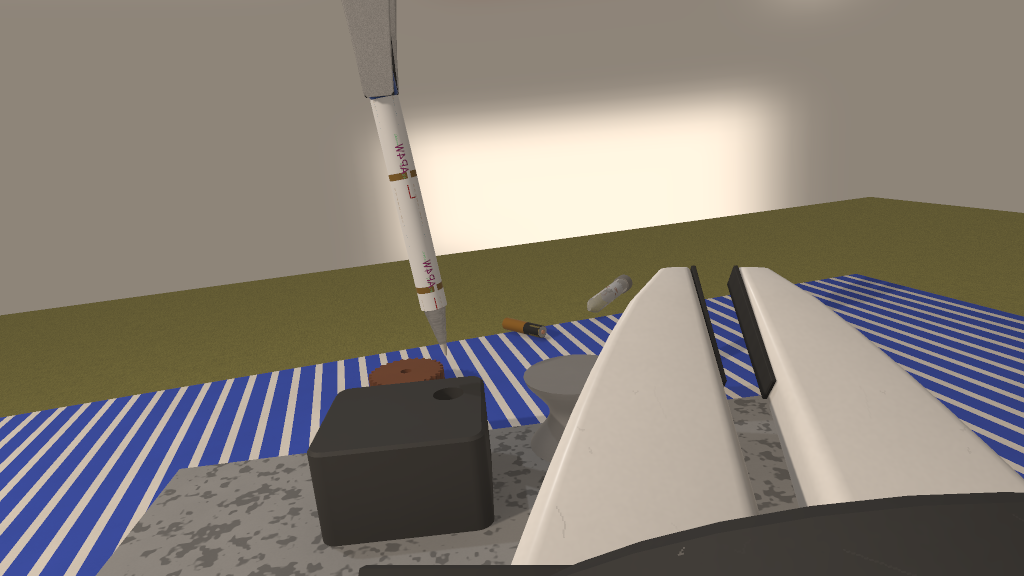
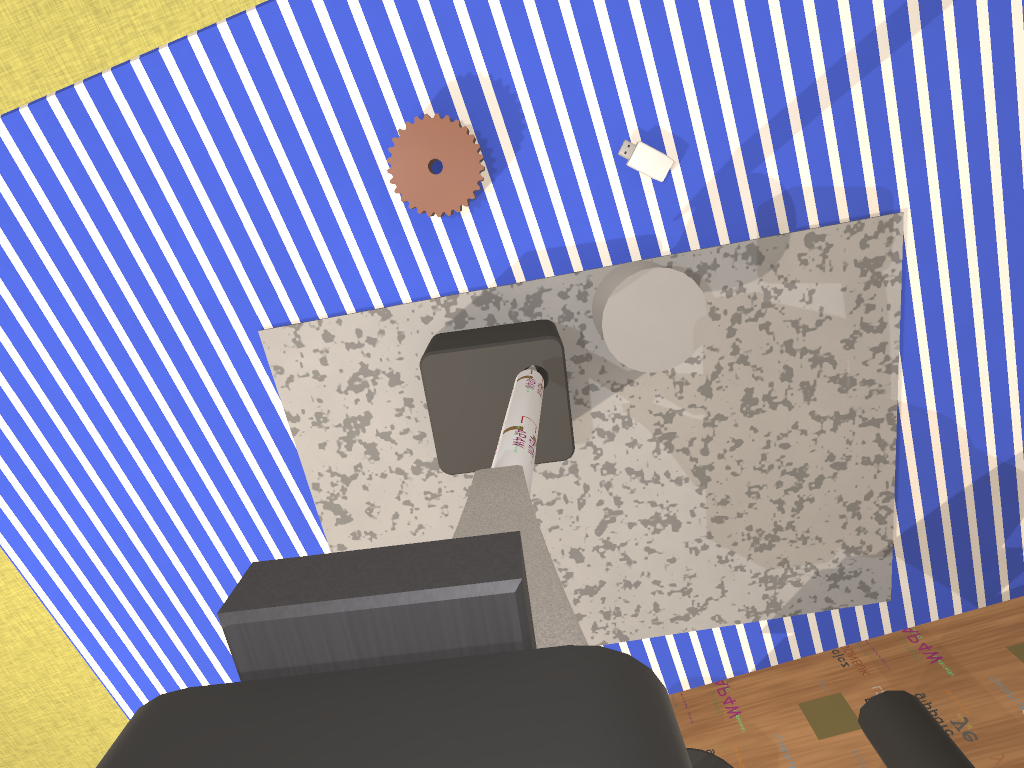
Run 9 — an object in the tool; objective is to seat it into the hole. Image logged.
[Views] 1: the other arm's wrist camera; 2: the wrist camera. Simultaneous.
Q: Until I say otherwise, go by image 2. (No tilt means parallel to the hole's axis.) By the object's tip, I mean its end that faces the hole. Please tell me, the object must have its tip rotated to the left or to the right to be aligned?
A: To the left.
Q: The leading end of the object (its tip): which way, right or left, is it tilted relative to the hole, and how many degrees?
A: Right, 6°
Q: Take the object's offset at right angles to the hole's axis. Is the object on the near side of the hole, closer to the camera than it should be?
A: Yes
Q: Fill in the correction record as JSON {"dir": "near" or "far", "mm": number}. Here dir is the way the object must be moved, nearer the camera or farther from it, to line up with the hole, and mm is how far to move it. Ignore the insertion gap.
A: {"dir": "far", "mm": 12.1}
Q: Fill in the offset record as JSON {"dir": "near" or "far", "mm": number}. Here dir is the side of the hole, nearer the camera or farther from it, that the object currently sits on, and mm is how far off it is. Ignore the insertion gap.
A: {"dir": "near", "mm": 12.1}
